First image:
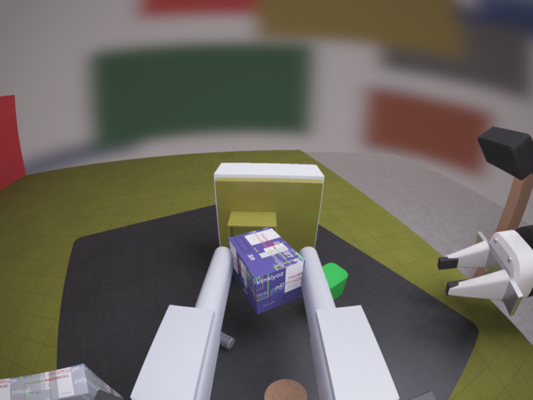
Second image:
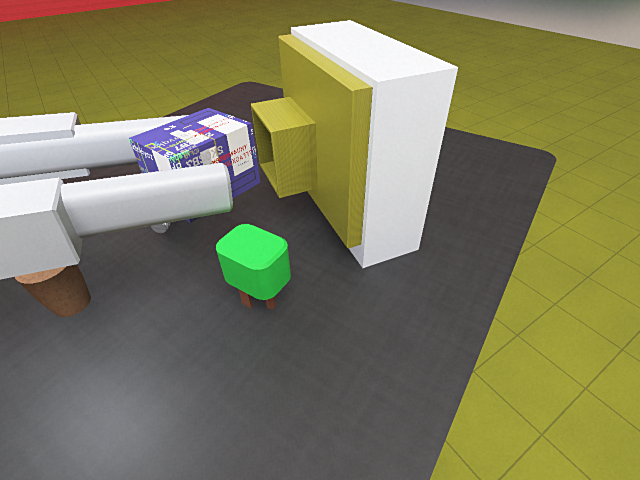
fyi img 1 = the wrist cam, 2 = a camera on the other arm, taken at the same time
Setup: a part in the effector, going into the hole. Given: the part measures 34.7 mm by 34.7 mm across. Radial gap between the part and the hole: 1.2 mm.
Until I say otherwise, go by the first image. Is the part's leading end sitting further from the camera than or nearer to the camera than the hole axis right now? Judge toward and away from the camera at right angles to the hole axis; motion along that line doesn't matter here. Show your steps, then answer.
The first image: leading end at (250, 250), hole at (252, 245)
The second image: leading end at (234, 145), hole at (264, 150)
Let g be the gap along the axis, d the offset away from the first image's camera, and s the offset to the right in the first image
s ≈ -1.0 mm
In the first image it looks 4.1 mm out along the axis: 0.59 g + 0.81 d = 4.1
In the second image it looks 15.5 mm out along the axis: 0.98 g + 0.11 d - 0.16 s = 15.5
Solving: g = 16.4 mm, d = -6.9 mm
Answer: nearer

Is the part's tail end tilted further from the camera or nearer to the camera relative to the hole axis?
nearer
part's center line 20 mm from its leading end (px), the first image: (261, 265)
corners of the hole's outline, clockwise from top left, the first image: (229, 226), (274, 227), (272, 262), (232, 261)
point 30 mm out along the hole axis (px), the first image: (250, 268)
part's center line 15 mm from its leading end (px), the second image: (213, 155)
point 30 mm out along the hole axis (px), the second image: (213, 162)
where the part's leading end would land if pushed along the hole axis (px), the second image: (263, 139)
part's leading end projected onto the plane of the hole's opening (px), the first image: (251, 239)

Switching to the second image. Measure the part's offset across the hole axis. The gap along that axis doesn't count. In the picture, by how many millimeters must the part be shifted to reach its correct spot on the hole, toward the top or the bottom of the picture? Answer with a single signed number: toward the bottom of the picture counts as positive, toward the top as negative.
+6.2 mm

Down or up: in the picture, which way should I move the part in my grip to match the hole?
down
